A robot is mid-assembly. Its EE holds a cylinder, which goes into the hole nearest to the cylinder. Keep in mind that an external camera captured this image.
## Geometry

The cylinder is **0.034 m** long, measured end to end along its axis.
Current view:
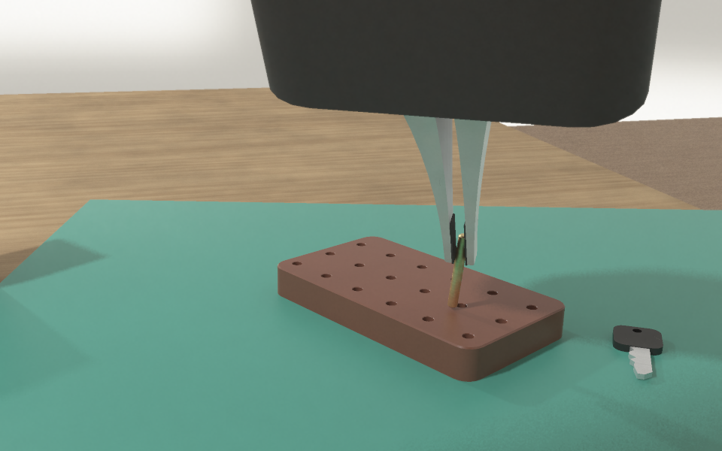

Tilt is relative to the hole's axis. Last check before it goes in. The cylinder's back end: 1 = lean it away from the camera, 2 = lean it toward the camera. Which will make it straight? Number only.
1

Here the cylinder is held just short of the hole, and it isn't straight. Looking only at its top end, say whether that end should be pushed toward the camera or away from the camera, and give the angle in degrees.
Away from the camera, 5.1°

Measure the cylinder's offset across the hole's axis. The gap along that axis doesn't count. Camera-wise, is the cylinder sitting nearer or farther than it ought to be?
nearer

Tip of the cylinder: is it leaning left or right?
Left.

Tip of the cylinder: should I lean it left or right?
Right.

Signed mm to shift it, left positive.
-3.9 mm
